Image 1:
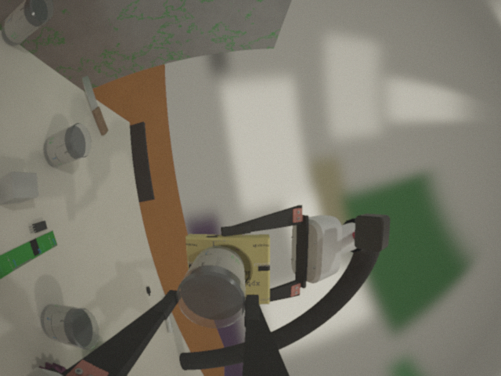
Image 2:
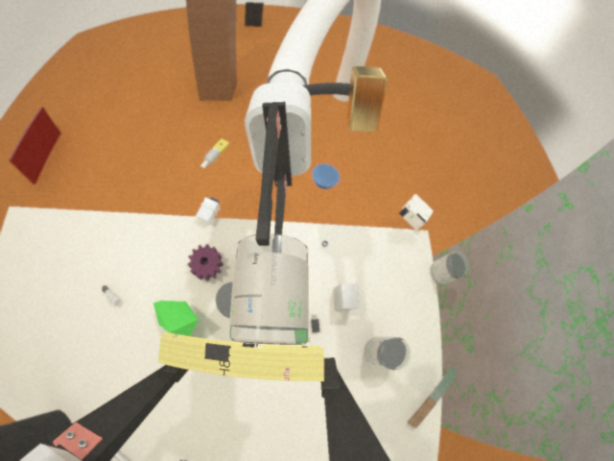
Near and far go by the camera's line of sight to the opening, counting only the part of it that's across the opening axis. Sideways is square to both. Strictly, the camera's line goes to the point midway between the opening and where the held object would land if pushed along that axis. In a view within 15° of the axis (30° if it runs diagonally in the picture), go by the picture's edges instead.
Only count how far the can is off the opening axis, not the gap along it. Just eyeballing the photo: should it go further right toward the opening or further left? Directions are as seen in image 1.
It should go further right.
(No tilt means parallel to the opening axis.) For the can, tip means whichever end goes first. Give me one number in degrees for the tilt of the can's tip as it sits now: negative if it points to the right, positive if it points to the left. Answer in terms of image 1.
+3.7°
